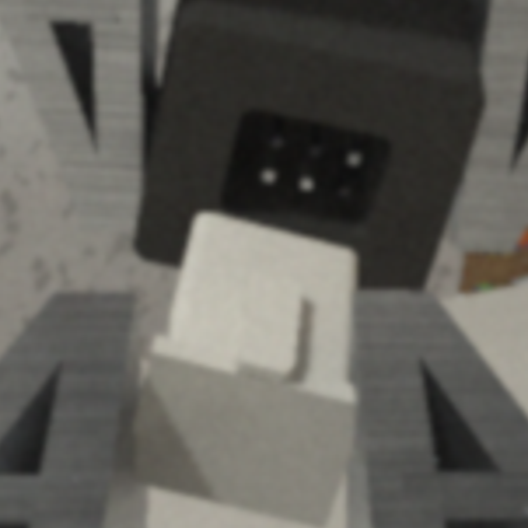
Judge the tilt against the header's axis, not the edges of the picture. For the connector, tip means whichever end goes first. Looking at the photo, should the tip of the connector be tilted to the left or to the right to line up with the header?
To the left.
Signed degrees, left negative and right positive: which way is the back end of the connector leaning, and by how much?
-2.7°
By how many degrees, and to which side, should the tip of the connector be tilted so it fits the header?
2.7° to the left
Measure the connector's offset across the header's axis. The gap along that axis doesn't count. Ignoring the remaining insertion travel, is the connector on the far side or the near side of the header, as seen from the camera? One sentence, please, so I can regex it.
It is on the near side.
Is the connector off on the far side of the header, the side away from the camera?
No
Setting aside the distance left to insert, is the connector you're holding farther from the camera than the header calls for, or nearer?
Nearer
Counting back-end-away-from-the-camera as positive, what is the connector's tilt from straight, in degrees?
-4.4 degrees
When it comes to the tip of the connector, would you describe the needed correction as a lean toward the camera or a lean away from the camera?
Toward
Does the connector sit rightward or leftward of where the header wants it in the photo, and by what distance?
Leftward, 2.8 mm
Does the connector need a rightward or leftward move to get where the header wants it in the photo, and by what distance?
Rightward, 2.8 mm
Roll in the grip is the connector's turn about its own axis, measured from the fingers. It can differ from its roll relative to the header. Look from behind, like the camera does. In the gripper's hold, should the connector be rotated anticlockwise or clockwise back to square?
It should be rotated anticlockwise by 14.7 degrees.
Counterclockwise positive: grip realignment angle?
+14.7°
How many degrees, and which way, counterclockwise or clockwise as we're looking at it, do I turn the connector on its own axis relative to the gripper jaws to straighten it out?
14.7 degrees counterclockwise
